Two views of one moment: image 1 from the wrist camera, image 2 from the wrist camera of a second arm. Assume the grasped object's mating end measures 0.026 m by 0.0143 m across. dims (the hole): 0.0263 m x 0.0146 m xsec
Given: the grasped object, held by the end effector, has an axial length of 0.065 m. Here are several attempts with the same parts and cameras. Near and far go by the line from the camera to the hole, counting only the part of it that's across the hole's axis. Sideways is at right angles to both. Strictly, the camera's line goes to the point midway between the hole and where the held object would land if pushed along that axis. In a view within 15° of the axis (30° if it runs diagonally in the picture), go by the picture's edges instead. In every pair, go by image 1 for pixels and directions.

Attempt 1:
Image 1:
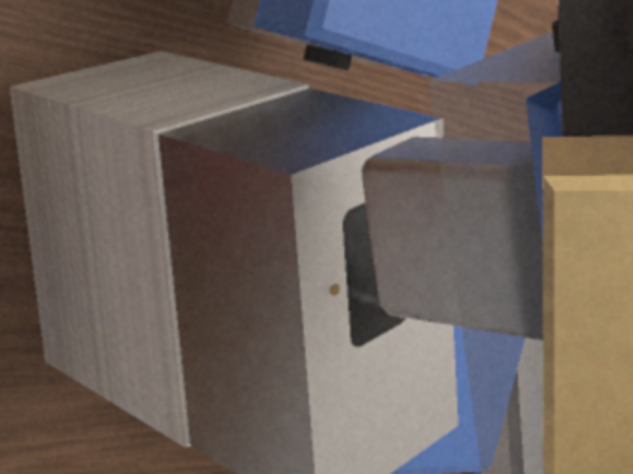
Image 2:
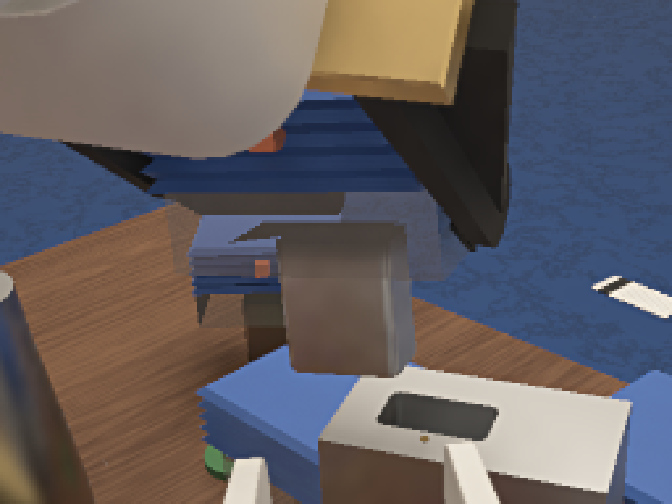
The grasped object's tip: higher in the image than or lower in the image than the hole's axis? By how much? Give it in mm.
higher, 8.0 mm
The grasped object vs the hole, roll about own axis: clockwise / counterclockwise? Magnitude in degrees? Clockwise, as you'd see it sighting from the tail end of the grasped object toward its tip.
0°
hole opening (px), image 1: (377, 268)
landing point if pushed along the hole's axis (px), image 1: (327, 201)
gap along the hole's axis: 17.0 mm

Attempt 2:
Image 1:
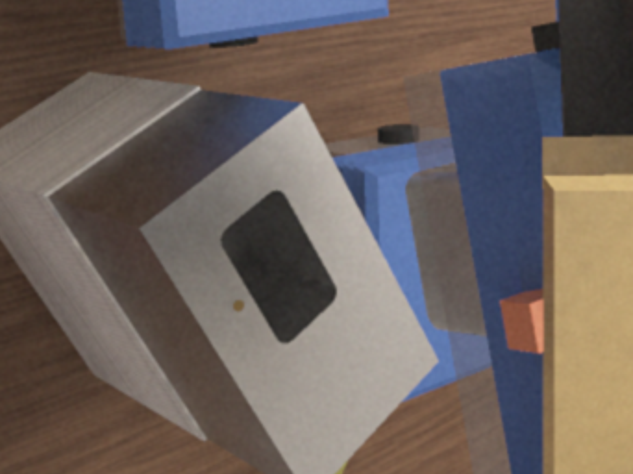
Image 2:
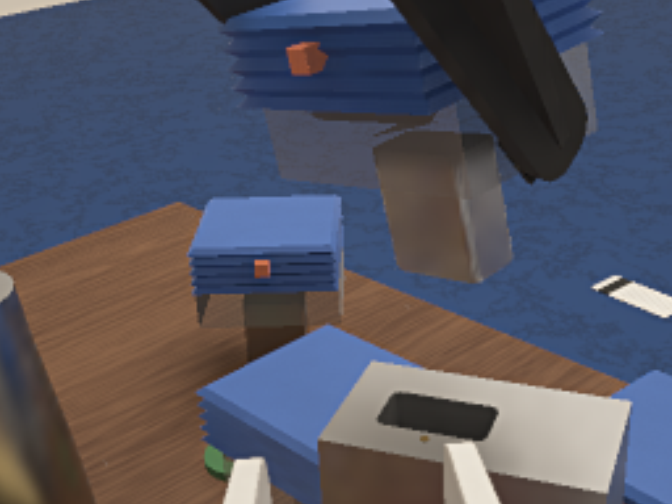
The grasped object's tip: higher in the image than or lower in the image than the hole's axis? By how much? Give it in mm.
higher, 11.9 mm
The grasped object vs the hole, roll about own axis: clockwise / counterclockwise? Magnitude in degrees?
clockwise, 25°
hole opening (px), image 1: (281, 267)
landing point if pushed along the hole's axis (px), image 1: (339, 215)
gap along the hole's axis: 31.8 mm

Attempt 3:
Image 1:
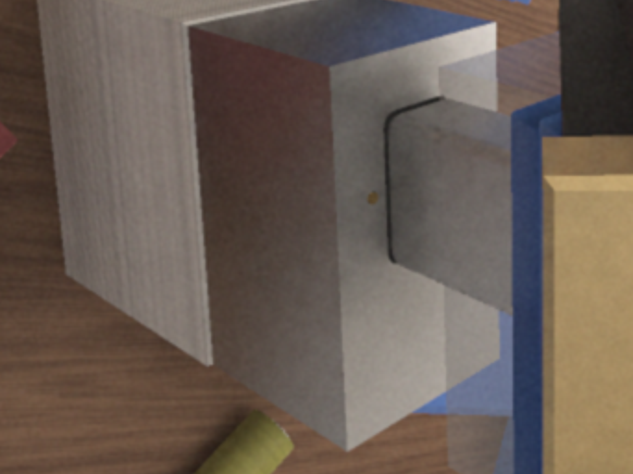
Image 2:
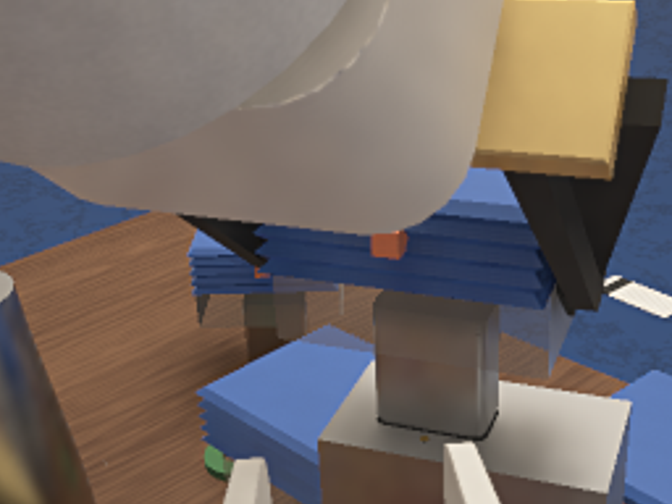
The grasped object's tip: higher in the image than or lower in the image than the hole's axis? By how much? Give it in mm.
0.0 mm
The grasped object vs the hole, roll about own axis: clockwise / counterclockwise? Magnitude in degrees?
0°
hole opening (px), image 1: (419, 179)
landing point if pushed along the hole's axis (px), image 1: (419, 179)
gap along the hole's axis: 0.5 mm

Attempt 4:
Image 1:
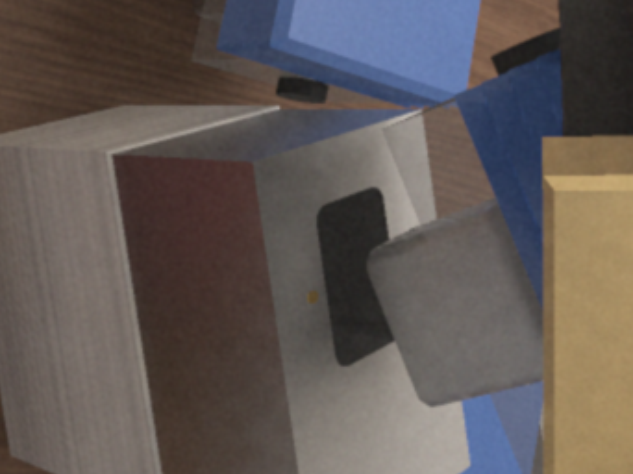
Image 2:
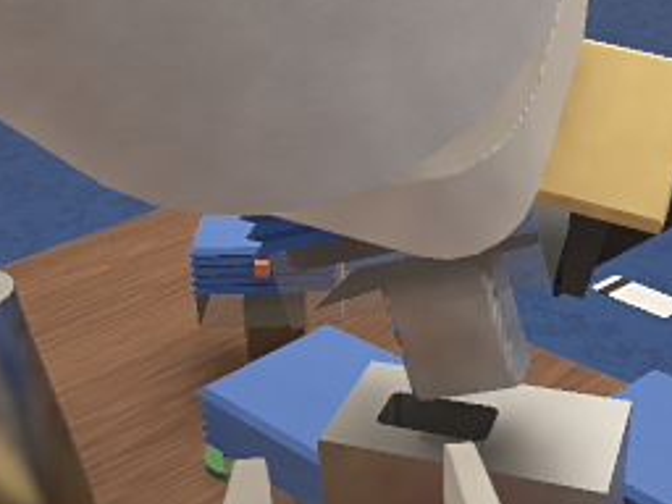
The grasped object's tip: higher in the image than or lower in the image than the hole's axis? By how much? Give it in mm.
lower, 4.8 mm
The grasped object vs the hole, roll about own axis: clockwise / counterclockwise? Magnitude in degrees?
counterclockwise, 2°
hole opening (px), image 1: (360, 274)
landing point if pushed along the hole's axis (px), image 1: (384, 310)
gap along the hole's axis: 7.9 mm
